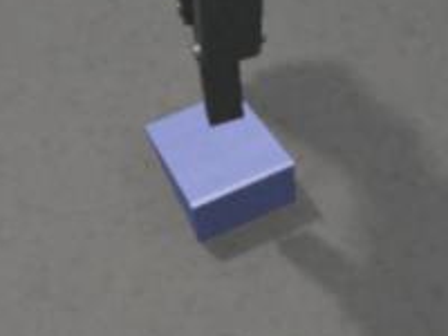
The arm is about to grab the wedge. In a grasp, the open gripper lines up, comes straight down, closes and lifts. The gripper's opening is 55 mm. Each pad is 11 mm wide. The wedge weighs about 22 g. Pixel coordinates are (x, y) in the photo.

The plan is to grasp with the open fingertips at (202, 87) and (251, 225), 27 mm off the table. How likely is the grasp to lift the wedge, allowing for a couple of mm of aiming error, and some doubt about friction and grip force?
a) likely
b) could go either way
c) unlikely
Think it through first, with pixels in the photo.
Way in: clear.
Between the pads: nothing. They close 3 mm short of it.
Answer: c
